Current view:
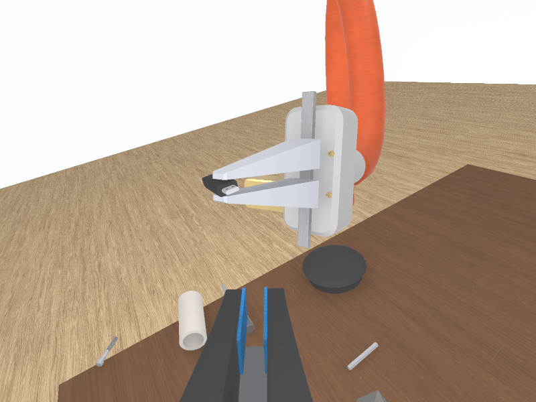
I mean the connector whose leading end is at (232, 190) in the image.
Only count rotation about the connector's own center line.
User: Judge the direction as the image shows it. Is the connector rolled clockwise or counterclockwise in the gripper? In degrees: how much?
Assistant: Counterclockwise, 18 degrees
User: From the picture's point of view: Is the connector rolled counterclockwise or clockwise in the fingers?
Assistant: Counterclockwise
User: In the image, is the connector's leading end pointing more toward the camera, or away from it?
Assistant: Toward
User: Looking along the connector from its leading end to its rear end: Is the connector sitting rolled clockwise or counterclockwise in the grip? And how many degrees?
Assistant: Counterclockwise, 18 degrees
